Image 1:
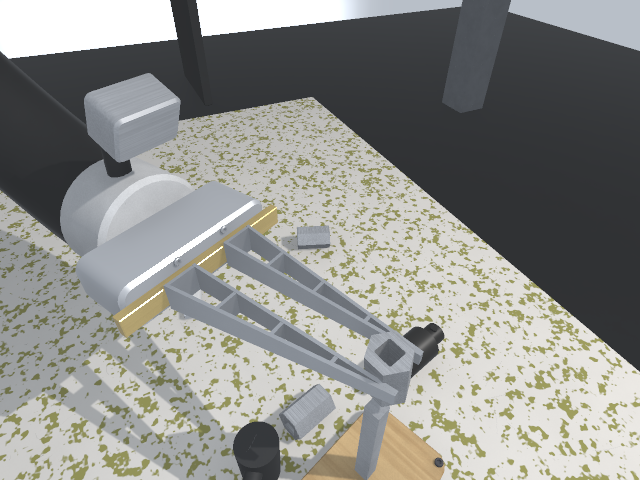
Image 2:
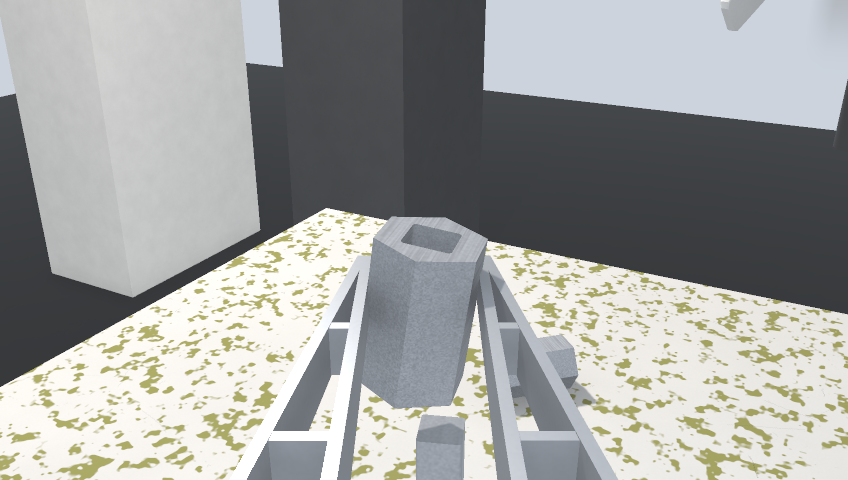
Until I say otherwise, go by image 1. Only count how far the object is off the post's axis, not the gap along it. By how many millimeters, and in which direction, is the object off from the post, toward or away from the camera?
6 mm away from the camera

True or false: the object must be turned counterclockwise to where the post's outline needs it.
True

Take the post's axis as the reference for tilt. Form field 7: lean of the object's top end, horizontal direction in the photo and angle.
Left, 4°

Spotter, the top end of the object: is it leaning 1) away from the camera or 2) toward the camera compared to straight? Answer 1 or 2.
2

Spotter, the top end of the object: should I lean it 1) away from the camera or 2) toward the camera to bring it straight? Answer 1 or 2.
1

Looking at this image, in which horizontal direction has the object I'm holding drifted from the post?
To the right.

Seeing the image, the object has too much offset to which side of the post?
The right

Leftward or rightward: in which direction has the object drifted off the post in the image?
Rightward
